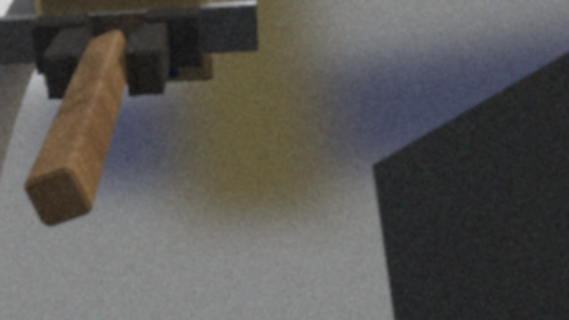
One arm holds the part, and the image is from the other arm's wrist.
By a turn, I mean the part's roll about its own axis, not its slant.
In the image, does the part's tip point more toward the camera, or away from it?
Toward

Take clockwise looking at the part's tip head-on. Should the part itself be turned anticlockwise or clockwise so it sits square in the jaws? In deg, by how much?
Clockwise, 19°
